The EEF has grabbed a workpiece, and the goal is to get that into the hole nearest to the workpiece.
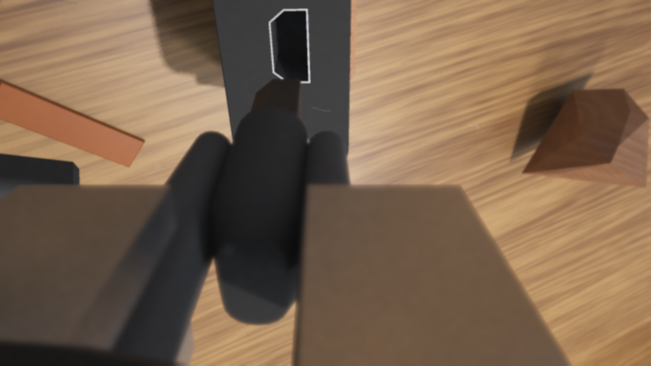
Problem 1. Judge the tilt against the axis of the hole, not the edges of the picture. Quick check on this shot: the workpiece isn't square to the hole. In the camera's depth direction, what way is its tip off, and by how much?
Away from the camera, 2°

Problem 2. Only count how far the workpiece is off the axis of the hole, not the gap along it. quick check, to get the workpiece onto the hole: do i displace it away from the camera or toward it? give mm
toward the camera, 2 mm

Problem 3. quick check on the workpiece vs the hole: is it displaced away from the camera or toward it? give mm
away from the camera, 2 mm
